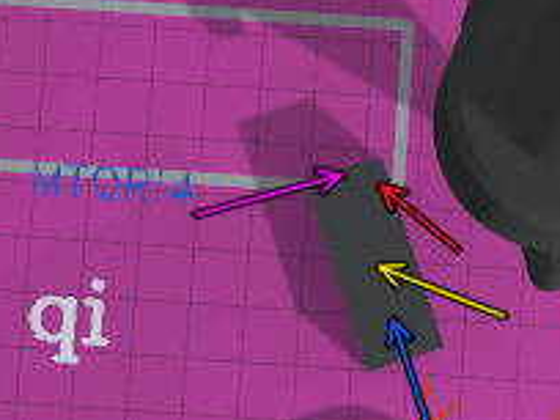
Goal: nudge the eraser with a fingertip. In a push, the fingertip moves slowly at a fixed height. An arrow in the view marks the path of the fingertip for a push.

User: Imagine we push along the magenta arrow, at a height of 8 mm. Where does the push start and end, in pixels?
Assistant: From [196, 214] to [340, 175]

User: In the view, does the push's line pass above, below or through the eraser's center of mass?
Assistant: Above it

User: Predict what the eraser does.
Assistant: It slides, and turns clockwise by about 20° (seen from above).
